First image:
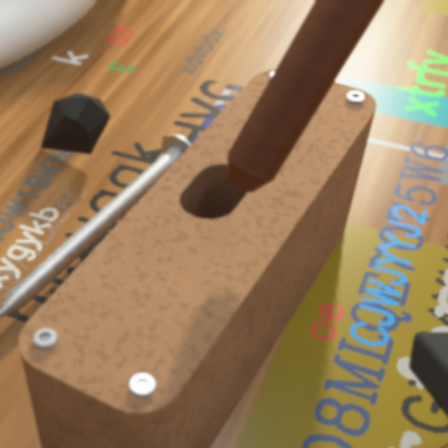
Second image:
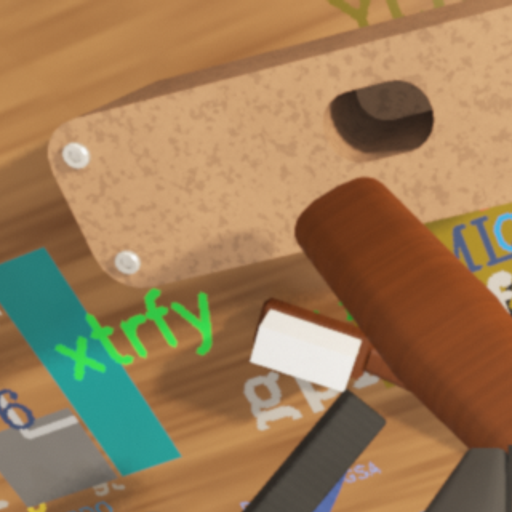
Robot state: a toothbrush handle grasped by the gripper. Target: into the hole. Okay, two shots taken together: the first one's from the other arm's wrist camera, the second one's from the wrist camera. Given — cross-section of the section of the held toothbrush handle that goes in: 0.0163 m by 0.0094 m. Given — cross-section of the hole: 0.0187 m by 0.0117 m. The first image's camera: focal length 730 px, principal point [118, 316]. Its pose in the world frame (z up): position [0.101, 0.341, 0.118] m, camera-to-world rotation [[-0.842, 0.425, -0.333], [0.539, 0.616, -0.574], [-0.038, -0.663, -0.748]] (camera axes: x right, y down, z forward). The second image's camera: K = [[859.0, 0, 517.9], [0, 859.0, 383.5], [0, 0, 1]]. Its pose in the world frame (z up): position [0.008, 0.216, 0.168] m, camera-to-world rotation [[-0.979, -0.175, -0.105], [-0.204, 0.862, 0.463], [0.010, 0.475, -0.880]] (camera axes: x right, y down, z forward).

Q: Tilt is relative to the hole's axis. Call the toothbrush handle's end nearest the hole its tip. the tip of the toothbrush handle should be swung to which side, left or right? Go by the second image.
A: right
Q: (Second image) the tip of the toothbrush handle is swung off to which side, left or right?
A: left
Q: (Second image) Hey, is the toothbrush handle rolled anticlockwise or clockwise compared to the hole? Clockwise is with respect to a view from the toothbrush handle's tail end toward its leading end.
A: Anticlockwise
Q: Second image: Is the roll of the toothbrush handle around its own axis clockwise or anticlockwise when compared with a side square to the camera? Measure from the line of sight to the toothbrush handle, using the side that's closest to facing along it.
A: Clockwise
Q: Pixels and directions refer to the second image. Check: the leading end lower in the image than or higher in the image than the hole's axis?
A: Lower
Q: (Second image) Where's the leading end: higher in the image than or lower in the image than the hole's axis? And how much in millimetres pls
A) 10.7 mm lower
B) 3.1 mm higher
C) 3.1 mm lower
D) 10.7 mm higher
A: A
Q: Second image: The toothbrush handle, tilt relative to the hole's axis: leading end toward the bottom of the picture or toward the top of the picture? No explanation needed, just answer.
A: Up
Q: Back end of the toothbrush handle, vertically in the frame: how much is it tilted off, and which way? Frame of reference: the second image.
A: 9°, down
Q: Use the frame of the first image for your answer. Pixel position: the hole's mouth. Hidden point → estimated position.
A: [216, 190]
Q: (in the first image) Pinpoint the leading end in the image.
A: [242, 180]
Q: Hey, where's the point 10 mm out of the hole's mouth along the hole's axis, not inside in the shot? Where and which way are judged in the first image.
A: [219, 150]
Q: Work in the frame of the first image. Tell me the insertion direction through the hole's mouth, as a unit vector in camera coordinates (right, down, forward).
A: [0.04, 0.66, 0.75]
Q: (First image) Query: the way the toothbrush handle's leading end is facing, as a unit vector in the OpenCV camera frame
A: [-0.42, 0.75, 0.50]
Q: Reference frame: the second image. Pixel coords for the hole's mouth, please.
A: [378, 122]
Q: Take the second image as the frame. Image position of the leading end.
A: [334, 206]
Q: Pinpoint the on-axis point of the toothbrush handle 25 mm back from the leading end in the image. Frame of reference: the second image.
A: [396, 279]
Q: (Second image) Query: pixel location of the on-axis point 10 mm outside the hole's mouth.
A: [369, 135]
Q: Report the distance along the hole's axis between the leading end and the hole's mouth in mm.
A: 11.8 mm
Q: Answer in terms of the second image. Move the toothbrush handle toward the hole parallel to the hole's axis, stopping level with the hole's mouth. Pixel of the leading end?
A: [346, 186]
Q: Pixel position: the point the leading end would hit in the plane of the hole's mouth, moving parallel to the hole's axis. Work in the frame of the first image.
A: [237, 229]
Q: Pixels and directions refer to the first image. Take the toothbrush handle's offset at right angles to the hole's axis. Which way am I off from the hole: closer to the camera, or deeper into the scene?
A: Closer to the camera.
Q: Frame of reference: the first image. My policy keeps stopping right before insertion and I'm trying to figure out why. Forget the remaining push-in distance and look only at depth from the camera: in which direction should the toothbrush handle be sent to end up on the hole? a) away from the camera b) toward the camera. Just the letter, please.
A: a
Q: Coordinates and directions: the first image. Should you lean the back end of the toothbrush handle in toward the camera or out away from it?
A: toward
